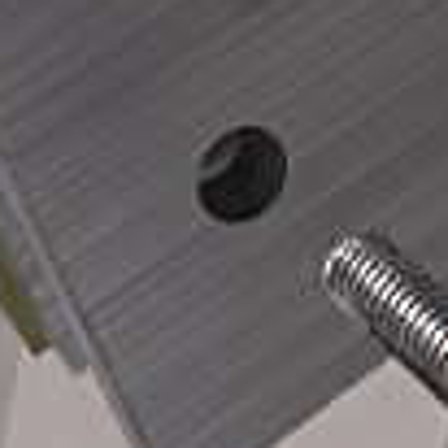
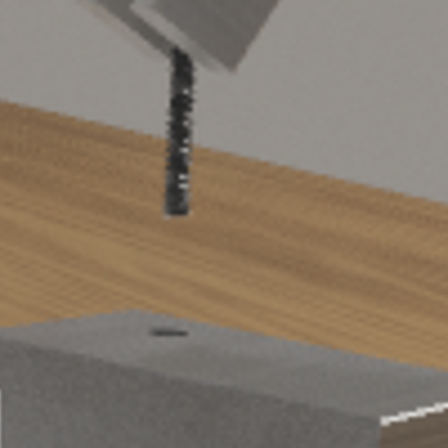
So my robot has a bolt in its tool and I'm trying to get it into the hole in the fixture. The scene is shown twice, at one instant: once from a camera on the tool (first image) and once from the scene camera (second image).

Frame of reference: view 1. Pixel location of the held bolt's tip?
[357, 265]
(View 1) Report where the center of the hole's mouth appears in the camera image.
[242, 174]
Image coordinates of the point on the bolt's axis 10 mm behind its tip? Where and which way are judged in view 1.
[443, 342]
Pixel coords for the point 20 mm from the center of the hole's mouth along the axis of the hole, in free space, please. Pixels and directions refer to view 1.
[389, 308]
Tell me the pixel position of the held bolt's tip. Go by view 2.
[175, 216]
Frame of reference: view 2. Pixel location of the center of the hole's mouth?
[168, 332]
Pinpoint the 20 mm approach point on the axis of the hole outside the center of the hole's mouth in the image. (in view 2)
[175, 184]
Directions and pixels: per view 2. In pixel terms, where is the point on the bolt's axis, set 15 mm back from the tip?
[181, 101]
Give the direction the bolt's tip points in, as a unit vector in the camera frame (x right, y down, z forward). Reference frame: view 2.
[-0.07, 0.94, 0.32]
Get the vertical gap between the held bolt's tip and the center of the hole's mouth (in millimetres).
15.9 mm
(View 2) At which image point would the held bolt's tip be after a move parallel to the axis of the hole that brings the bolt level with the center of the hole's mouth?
[170, 333]
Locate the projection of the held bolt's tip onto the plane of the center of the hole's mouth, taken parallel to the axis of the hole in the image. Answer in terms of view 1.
[243, 163]
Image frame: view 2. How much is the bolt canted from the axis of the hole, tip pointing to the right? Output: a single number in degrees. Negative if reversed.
0
